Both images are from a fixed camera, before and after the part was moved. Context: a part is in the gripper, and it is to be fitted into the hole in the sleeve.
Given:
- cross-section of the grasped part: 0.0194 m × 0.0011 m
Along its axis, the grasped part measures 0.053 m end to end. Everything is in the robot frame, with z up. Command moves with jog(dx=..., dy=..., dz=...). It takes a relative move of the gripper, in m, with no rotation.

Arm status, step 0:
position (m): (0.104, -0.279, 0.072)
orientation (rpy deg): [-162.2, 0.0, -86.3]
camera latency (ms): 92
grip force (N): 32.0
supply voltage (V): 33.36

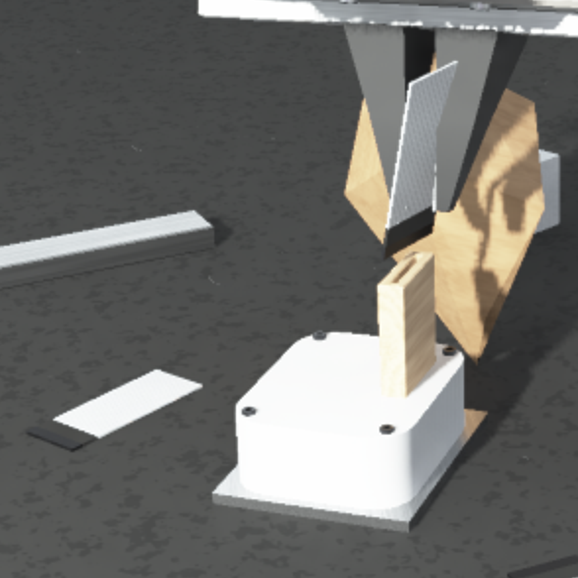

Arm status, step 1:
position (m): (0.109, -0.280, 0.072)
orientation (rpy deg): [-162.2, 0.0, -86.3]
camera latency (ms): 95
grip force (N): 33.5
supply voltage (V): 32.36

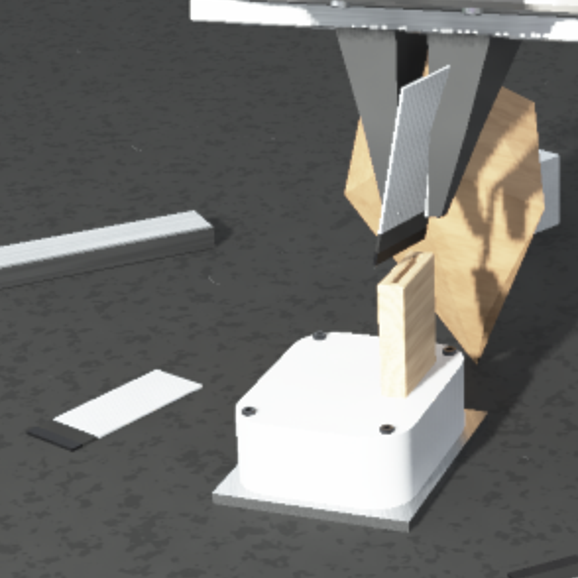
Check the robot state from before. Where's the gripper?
(0.109, -0.280, 0.072)
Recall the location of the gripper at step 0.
(0.104, -0.279, 0.072)
